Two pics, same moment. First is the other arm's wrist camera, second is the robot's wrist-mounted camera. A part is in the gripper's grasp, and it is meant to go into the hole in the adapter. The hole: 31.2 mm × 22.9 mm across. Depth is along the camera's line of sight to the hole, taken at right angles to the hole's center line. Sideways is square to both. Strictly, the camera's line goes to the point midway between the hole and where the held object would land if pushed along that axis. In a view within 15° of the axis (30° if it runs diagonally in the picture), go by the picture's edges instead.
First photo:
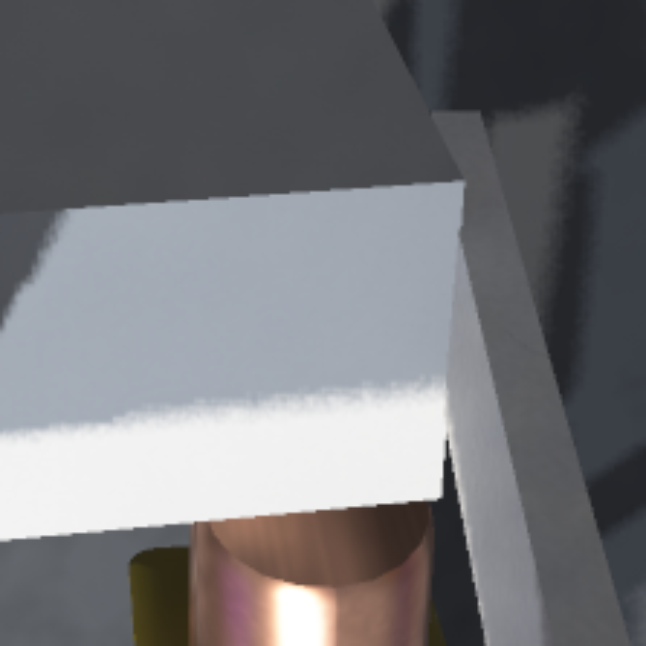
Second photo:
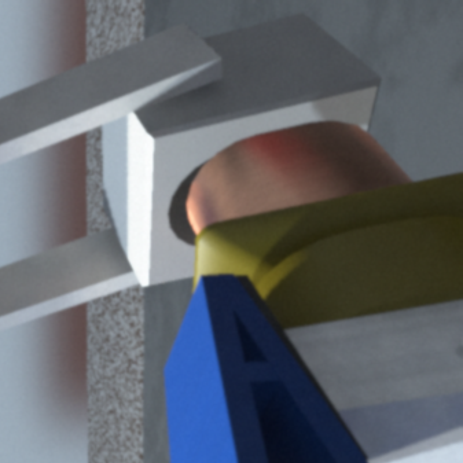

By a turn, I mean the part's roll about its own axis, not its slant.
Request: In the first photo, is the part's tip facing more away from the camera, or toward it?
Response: Toward
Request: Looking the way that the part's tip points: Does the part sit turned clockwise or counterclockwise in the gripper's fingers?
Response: Counterclockwise
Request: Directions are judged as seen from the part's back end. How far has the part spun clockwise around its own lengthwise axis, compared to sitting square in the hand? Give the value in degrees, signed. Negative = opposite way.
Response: -14.9
